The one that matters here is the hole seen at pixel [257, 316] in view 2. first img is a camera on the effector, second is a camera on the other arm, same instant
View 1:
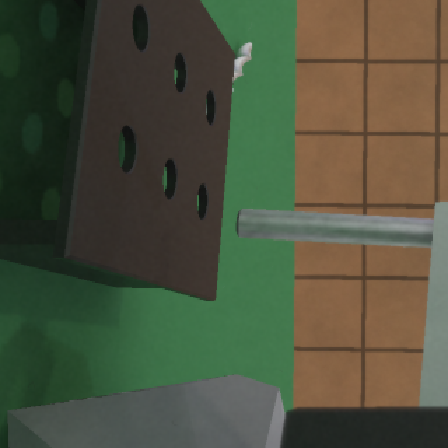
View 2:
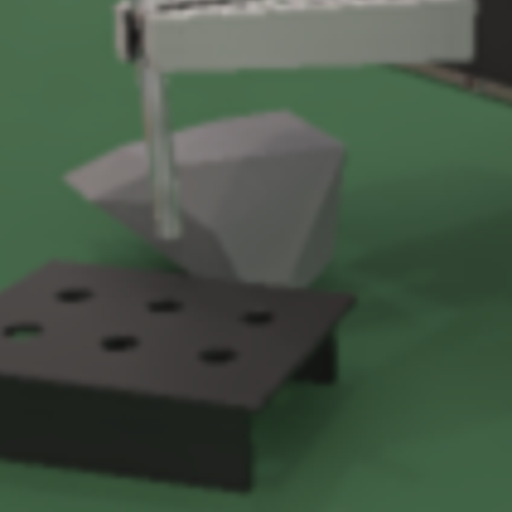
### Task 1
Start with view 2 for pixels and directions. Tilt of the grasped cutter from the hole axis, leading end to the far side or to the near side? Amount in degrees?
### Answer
3° to the near side
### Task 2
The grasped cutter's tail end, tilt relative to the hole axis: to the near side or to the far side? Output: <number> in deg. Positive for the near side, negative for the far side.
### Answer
-3
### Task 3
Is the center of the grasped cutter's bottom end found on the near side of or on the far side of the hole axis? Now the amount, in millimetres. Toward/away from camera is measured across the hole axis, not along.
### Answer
14 mm to the far side
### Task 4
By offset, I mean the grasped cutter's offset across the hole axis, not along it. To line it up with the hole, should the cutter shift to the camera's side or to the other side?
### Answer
the camera's side
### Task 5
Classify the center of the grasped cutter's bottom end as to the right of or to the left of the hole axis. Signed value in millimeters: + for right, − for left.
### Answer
-14
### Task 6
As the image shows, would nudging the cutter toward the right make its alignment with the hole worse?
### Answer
No
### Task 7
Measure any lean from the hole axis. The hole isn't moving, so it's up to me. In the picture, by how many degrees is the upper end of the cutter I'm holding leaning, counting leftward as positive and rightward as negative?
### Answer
3°
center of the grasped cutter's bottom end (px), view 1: (238, 222)
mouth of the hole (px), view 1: (128, 149)
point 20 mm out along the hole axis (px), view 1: (274, 150)
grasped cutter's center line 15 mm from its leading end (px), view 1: (334, 228)
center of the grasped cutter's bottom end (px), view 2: (171, 237)
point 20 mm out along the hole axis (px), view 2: (252, 211)
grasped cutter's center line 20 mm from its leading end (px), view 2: (157, 128)
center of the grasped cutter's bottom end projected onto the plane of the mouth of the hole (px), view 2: (175, 292)
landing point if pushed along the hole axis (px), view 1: (169, 222)
